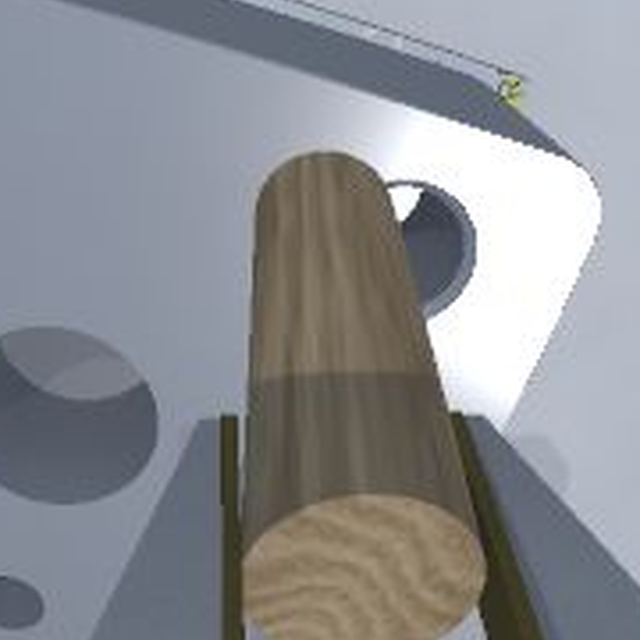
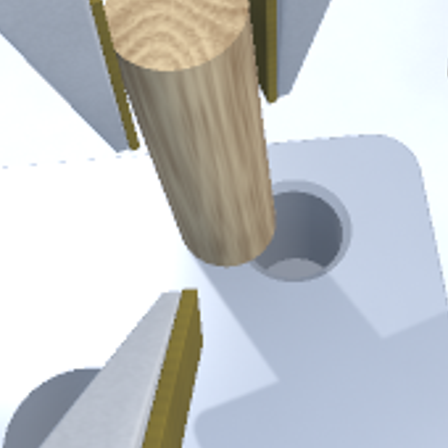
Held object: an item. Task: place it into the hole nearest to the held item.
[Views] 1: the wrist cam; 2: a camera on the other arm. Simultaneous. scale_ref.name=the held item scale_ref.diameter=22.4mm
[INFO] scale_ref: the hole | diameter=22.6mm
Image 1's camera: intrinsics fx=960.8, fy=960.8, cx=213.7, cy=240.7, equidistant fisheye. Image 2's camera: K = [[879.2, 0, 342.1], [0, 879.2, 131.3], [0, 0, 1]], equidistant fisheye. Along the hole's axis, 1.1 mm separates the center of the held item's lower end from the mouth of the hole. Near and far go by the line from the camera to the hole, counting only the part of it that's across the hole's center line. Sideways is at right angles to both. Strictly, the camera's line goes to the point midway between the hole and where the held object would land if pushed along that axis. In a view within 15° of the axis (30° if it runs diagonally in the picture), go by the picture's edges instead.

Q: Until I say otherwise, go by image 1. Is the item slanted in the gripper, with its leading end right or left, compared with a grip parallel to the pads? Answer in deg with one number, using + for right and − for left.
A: 3
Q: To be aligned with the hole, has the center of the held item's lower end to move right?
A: yes
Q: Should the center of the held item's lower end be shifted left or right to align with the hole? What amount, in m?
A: right, 0.0096 m
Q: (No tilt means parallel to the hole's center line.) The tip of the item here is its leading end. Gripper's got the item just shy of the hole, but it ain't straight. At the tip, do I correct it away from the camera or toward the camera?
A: Away
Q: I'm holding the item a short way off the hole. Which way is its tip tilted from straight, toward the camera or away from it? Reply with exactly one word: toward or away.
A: toward
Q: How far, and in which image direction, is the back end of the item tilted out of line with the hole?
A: 4° to the left
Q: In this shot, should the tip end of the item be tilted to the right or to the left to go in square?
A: It should be tilted to the left.
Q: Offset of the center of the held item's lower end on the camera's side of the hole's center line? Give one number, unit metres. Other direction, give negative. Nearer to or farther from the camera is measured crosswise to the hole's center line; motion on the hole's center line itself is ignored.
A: 0.0120
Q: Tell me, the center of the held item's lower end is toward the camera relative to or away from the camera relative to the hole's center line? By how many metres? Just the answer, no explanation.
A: toward, 0.0120 m
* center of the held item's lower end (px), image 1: [324, 215]
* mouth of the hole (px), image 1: [401, 255]
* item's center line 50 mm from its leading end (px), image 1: [344, 395]
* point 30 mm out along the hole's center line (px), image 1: [439, 338]
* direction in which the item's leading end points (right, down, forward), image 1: [0.05, -0.44, 0.90]
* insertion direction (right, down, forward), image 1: [0.00, -0.37, 0.93]
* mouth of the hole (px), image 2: [293, 229]
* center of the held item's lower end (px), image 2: [227, 221]
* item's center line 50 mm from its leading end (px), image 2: [199, 111]
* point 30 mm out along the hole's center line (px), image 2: [291, 160]
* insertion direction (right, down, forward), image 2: [-0.03, 0.56, 0.83]
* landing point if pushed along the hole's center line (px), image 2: [227, 223]
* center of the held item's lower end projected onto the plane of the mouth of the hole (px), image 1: [323, 213]
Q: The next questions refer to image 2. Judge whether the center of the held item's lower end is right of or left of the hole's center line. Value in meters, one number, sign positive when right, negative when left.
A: -0.0150
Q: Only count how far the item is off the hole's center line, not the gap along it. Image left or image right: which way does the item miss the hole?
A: Image left
